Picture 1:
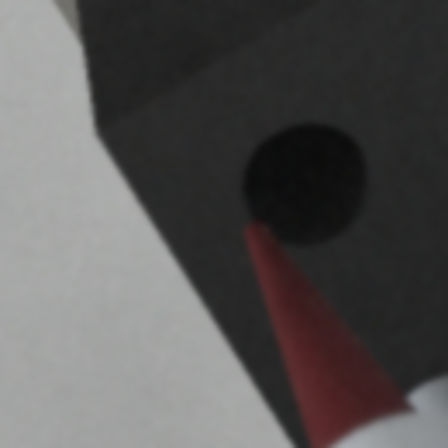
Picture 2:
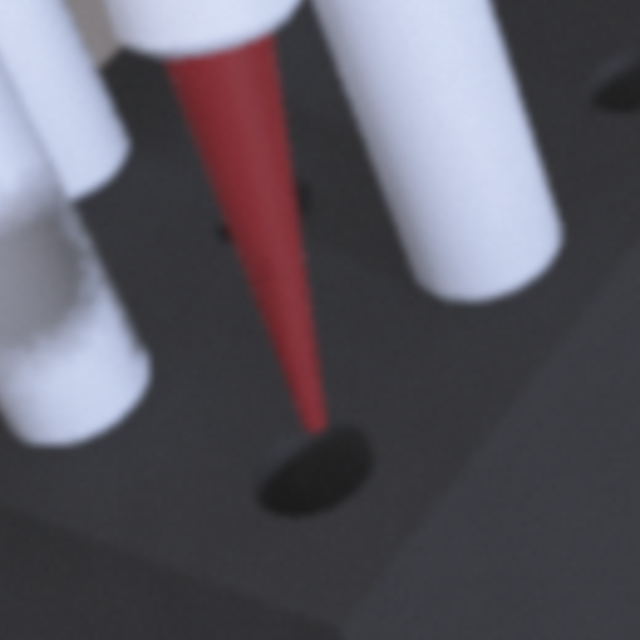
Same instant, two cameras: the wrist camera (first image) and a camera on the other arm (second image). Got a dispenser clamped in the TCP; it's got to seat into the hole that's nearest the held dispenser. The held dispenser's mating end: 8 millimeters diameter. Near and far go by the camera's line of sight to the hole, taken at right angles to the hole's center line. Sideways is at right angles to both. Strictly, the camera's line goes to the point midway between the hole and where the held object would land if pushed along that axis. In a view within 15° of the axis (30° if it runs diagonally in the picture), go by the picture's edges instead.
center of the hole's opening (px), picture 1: (306, 185)
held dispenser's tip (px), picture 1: (255, 231)
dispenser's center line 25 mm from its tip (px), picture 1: (357, 418)
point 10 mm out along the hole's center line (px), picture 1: (328, 227)
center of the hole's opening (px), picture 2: (313, 469)
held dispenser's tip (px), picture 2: (315, 425)
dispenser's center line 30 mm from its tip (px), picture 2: (222, 62)
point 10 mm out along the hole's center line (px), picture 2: (273, 378)
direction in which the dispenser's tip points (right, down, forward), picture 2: [0.20, 0.89, 0.40]
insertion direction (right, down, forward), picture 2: [0.29, 0.79, 0.54]
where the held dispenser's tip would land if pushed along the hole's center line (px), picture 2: (347, 500)
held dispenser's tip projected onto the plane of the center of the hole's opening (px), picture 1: (242, 197)
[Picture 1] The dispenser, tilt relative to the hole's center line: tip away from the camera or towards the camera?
towards
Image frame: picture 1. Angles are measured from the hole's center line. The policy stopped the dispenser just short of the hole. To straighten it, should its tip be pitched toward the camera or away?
Its tip should be pitched away from the camera.
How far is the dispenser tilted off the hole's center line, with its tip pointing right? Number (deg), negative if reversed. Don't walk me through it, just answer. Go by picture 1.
-3
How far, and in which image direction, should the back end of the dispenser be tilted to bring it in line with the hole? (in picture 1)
3° to the left
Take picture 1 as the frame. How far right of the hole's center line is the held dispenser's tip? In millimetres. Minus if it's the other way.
-5.0
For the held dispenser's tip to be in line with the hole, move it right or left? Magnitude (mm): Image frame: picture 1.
right, 5.0 mm
